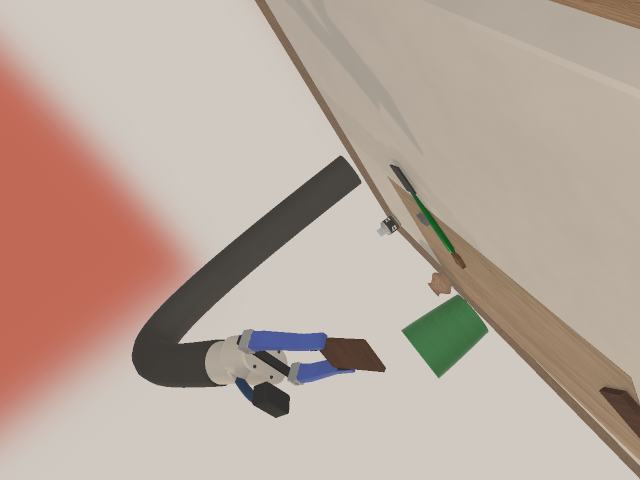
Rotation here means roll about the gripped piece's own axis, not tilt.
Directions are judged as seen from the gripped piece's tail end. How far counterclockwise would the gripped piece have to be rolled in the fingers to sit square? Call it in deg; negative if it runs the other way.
-11
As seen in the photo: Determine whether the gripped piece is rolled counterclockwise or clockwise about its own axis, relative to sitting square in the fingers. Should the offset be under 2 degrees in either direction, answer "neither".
clockwise
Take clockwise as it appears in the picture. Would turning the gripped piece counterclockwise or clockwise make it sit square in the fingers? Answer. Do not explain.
counterclockwise
